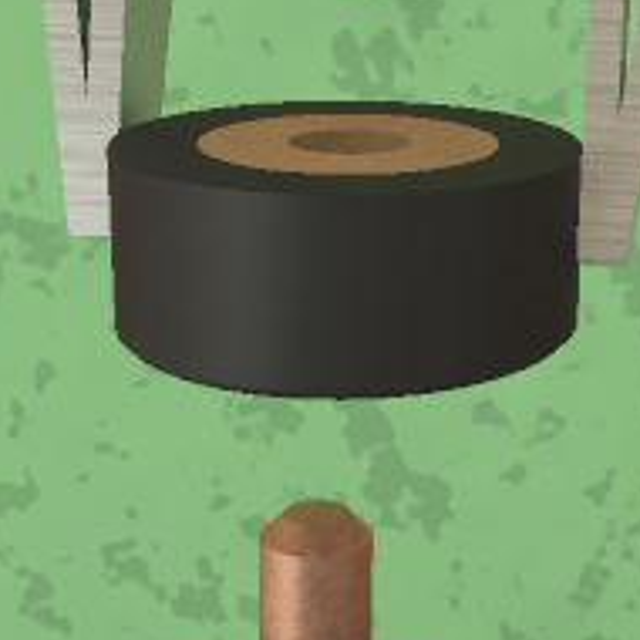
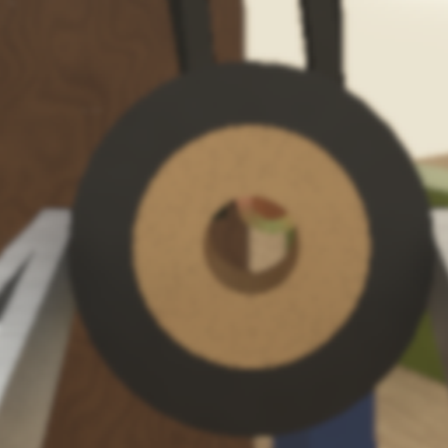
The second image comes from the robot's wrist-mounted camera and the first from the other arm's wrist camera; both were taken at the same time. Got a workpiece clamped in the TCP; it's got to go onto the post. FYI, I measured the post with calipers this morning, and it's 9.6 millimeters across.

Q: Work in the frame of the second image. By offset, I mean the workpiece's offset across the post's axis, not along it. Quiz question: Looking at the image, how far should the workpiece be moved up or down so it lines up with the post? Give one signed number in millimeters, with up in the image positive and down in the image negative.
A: +1 mm

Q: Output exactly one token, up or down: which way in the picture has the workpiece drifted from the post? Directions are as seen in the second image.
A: down

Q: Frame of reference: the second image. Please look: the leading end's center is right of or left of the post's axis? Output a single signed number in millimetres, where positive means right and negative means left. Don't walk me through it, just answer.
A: -3

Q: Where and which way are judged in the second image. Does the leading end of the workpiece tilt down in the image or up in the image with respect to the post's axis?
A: down

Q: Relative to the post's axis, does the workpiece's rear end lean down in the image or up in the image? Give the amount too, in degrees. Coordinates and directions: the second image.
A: up, 2°
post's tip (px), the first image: (316, 512)
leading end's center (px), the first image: (351, 323)
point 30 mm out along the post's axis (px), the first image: (318, 162)
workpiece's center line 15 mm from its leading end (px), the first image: (350, 145)
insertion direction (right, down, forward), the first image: [-0.04, 0.98, 0.22]
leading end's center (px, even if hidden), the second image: (251, 227)
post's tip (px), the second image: (272, 198)
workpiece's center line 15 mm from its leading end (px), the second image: (251, 244)
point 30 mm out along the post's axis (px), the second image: (275, 237)
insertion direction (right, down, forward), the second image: [0.01, 0.09, 1.00]
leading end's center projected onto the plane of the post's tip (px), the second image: (252, 207)
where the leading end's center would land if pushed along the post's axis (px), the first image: (349, 509)

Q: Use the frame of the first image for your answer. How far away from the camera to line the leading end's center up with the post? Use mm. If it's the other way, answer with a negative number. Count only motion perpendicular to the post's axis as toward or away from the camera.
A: 0
